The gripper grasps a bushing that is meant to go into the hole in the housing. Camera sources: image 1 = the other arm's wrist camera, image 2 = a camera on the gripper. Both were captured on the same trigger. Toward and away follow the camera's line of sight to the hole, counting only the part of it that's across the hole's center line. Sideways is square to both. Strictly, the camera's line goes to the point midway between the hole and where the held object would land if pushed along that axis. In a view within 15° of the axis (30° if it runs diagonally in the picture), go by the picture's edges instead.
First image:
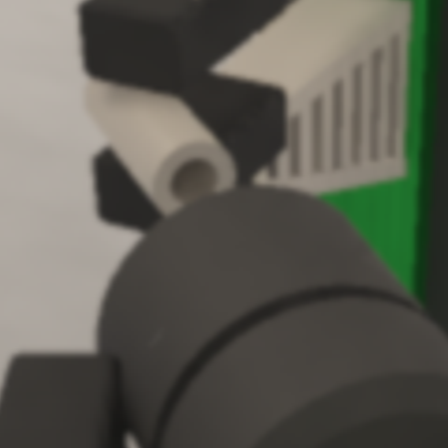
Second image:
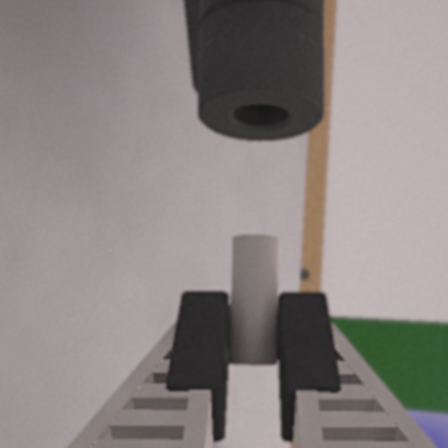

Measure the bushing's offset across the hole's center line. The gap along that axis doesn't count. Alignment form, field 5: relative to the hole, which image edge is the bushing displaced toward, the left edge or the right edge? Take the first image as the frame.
Right edge
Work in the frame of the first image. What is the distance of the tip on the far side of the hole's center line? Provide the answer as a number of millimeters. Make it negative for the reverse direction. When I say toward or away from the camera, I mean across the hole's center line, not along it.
2
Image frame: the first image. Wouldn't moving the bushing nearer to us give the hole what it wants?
Yes
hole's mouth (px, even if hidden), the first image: (237, 315)
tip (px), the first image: (194, 182)
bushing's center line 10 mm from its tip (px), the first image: (152, 132)
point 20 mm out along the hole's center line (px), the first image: (154, 184)
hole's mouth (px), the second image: (260, 118)
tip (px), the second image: (255, 238)
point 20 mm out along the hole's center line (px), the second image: (258, 243)
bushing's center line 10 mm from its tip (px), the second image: (254, 306)
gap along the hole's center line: 20 mm
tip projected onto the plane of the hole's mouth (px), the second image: (257, 108)
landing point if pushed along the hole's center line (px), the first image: (282, 311)
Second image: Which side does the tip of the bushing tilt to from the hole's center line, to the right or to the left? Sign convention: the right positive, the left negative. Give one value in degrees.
1
